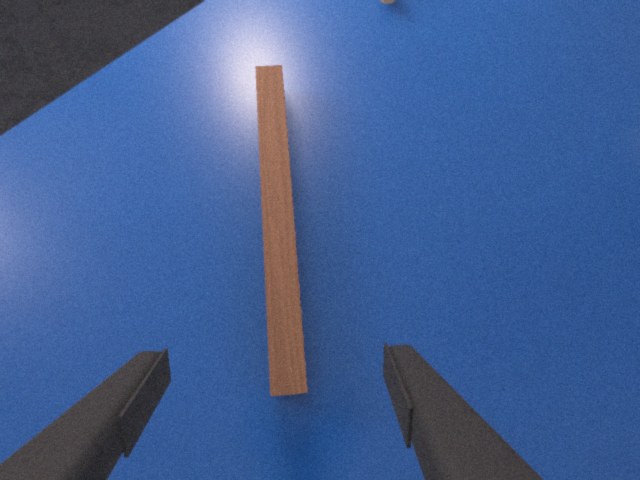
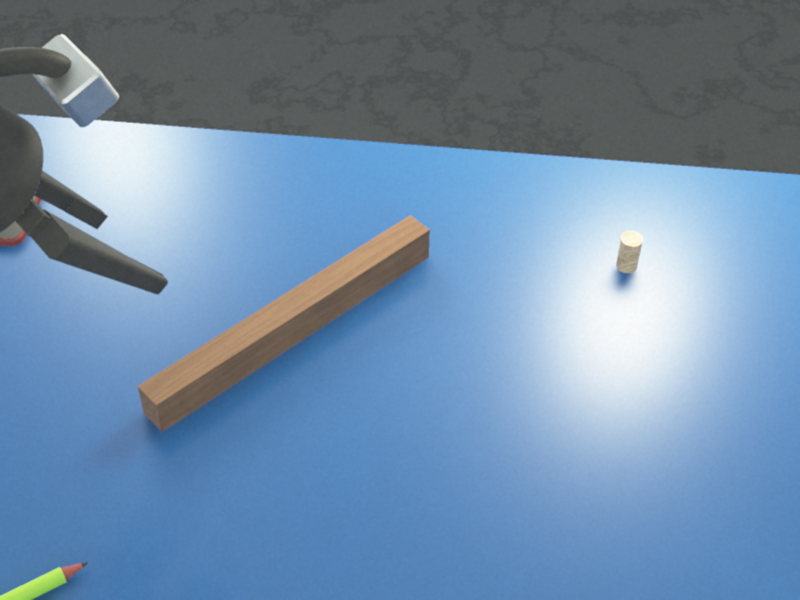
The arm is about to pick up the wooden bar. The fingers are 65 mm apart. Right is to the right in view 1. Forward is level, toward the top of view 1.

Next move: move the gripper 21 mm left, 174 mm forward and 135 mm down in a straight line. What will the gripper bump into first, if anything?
Nothing
